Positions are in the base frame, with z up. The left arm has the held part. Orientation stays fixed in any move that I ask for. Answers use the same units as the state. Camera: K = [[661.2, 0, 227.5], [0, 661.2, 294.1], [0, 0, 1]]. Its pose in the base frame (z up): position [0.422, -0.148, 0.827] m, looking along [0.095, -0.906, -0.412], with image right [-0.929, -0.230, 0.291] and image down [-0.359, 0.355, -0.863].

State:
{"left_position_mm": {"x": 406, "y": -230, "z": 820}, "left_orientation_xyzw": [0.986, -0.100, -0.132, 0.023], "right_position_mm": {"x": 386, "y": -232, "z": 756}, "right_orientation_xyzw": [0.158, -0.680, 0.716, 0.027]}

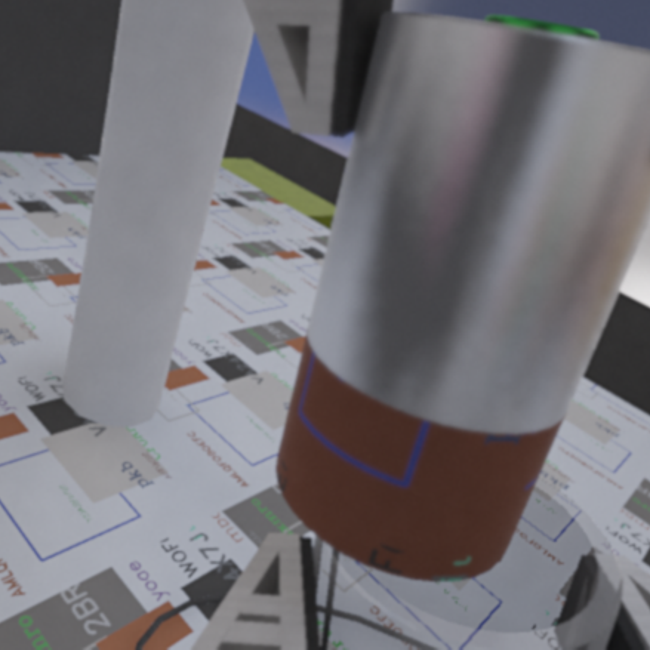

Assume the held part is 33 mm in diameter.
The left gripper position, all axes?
{"x": 406, "y": -230, "z": 820}
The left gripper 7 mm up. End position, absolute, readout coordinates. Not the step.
{"x": 406, "y": -230, "z": 827}
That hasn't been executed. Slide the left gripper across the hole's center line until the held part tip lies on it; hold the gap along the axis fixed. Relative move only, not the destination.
{"x": -10, "y": 2, "z": 3}
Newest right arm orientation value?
[0.158, -0.680, 0.716, 0.027]
